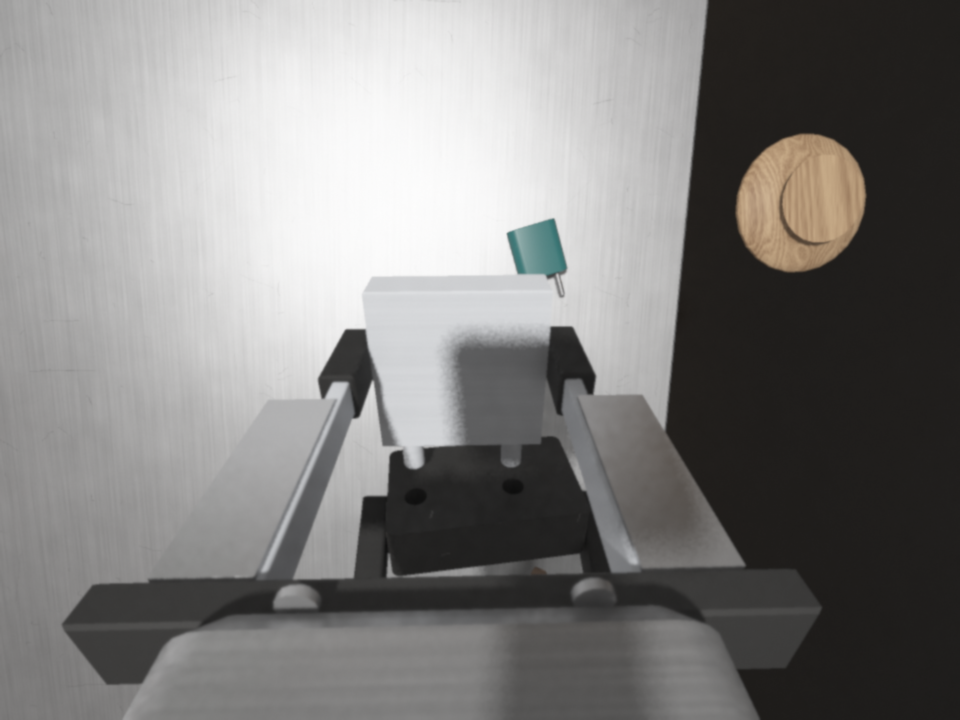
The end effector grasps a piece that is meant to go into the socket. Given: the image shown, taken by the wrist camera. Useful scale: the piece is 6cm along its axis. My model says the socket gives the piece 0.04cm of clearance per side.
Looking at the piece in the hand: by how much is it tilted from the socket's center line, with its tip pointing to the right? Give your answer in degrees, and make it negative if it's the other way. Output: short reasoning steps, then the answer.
Tip at (462, 462)
50 mm back along its center line: (458, 319)
If it were straight, that would be at (458, 319)
The difference has a component of 0.0 px to the left
At about 3.77 px/mm, that's 0.0 / 3.77 = 0.0 mm
Its tail end leans asin(0.0 / 50) = 0° that way
Answer: 0
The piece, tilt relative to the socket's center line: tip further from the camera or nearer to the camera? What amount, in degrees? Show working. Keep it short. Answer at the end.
Tip at (462, 462)
50 mm back along its center line: (458, 319)
If it were straight, that would be at (458, 319)
The difference has a component of 0.0 px further from the camera
At about 1.56 px/mm, that's 0.0 / 1.56 = 0.0 mm
Its tail end leans asin(0.0 / 50) = 0° that way
Answer: 0°
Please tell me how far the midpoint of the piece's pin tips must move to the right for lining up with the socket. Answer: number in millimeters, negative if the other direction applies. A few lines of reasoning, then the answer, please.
Tip at (462, 462), socket at (465, 491)
Gap along the axis ≈ 6.1 mm
Pushed straight in, it lands at (463, 476)
Its miss has a component of 1.4 px to the left
Scale that way ≈ 3.13 px/mm
Offset = 1.4 / 3.13 = 0.4 mm
Answer: 0.4
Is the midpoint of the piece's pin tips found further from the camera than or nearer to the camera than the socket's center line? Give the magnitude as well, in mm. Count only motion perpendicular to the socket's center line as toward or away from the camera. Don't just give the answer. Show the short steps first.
Tip at (462, 462), socket at (465, 491)
Gap along the axis ≈ 6.1 mm
Pushed straight in, it lands at (463, 476)
Its miss has a component of 14.9 px further from the camera
Scale that way ≈ 2.28 px/mm
Offset = 14.9 / 2.28 = 6.5 mm
Answer: Further, 6.5 mm
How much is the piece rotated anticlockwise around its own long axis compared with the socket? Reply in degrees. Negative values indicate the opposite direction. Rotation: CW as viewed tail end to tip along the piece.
-7
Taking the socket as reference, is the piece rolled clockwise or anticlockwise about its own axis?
Clockwise
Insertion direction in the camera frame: [0.00, 0.87, 0.49]
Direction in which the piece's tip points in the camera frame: [0.00, 0.87, 0.49]
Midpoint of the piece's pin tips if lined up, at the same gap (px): (464, 476)
